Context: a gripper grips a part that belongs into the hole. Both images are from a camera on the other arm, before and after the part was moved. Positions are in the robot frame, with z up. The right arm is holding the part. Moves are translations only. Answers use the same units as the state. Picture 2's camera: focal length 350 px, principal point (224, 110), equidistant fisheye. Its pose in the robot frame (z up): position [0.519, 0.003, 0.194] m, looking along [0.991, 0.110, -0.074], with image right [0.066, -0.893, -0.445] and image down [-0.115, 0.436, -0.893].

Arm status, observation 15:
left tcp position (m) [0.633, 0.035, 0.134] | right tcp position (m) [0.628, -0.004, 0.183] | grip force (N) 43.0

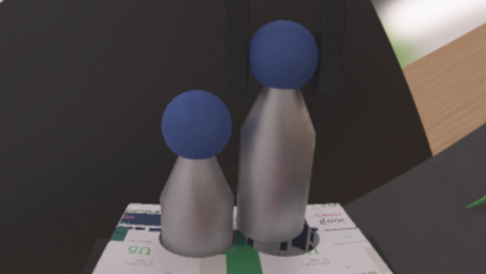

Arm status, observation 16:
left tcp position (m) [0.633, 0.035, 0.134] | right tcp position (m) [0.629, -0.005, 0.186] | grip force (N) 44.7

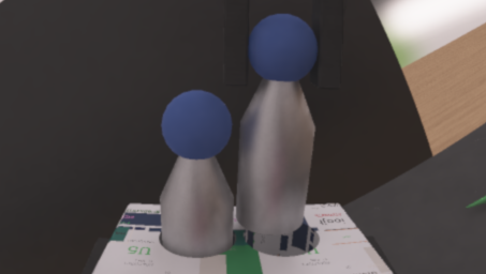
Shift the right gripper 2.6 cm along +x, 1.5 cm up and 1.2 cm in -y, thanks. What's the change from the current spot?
[0.026, -0.012, 0.015]
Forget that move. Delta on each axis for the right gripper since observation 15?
[0.001, -0.001, 0.003]
